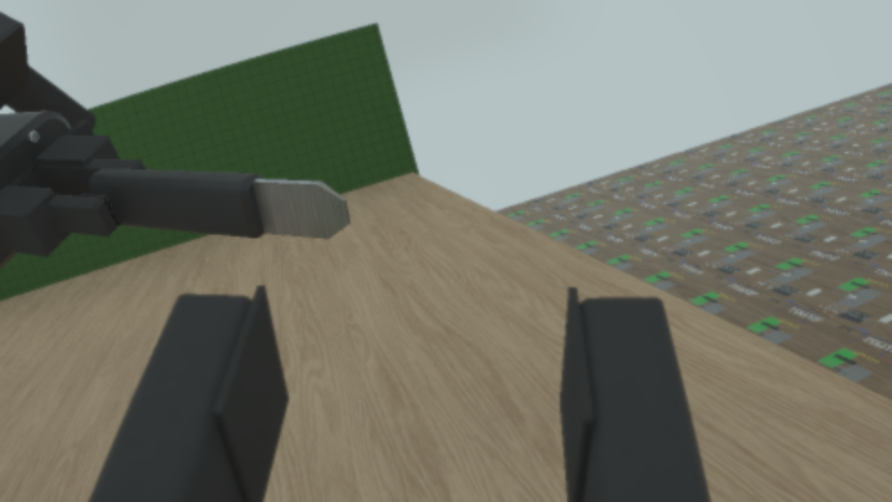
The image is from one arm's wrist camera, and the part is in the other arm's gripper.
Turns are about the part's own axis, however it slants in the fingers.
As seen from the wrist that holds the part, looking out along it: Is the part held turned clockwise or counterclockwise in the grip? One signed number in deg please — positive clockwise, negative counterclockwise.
-15

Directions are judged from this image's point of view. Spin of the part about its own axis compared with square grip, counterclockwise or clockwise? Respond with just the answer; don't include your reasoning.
Clockwise

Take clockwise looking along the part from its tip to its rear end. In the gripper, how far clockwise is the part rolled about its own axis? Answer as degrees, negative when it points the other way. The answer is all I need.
15

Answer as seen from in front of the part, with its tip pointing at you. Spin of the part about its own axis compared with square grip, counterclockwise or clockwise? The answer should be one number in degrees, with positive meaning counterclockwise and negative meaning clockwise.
-15
